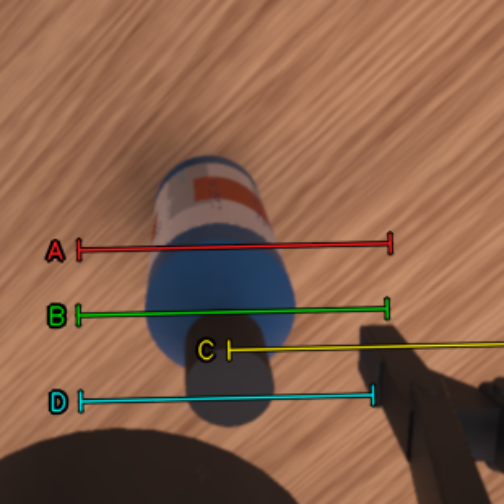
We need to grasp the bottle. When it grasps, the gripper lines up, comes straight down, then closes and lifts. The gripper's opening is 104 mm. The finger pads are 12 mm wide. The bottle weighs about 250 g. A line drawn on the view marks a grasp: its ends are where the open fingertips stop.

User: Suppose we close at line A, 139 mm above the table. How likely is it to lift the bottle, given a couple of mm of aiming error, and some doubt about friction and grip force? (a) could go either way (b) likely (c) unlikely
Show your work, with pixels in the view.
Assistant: Open fingertips: [79, 250] and [390, 243]
Way in: clear.
Between the pads: nothing. They close 17 mm to the side of it.
Answer: c
